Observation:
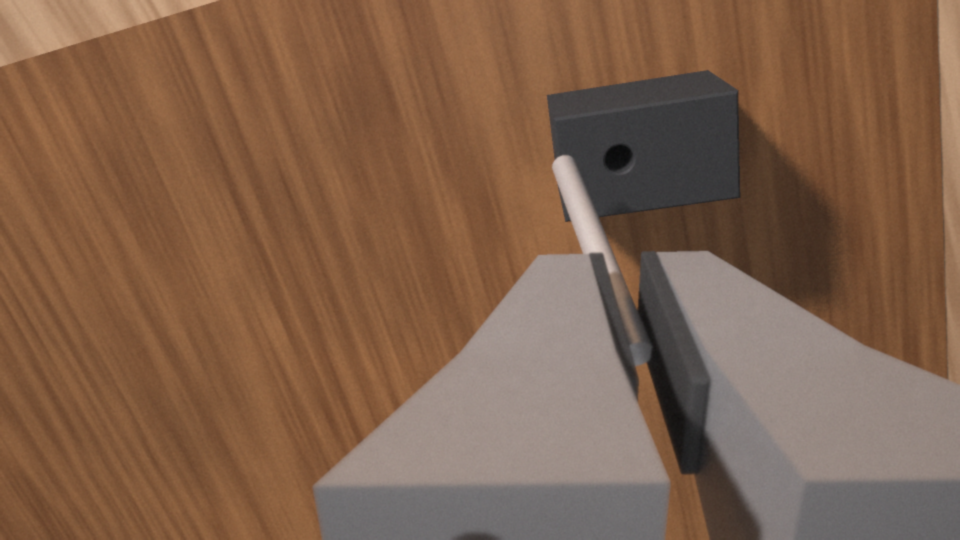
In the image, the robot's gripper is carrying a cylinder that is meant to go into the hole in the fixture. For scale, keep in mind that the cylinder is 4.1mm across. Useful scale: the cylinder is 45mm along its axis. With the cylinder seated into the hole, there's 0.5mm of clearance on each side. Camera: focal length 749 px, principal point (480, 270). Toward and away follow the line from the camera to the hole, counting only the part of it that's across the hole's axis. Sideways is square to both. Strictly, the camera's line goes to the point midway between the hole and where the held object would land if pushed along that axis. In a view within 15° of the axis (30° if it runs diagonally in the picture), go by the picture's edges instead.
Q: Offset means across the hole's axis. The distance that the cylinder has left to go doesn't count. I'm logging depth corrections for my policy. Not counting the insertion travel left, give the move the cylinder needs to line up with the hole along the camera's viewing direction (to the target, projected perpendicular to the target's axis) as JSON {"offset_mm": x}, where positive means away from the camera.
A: {"offset_mm": 4.9}
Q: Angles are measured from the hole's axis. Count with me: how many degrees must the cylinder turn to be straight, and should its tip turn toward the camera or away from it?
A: 16 degrees, away from the camera.
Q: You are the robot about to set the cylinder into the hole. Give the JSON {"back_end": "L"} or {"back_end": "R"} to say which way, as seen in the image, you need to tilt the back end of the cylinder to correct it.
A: {"back_end": "L"}
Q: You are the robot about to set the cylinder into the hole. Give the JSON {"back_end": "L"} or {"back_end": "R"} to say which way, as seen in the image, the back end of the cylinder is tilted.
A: {"back_end": "R"}
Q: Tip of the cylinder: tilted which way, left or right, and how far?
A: 2° to the left
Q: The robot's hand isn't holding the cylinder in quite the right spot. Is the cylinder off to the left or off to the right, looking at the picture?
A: It's off to the left.
